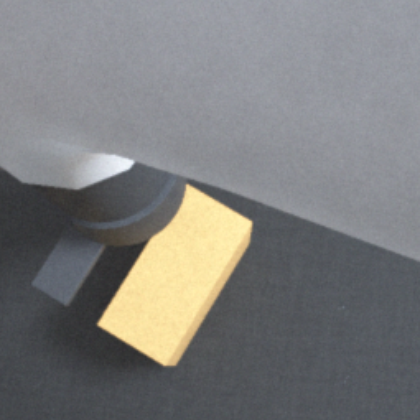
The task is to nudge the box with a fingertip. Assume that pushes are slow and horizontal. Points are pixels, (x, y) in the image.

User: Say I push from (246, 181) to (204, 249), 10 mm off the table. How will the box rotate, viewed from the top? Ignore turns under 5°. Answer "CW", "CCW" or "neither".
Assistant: neither
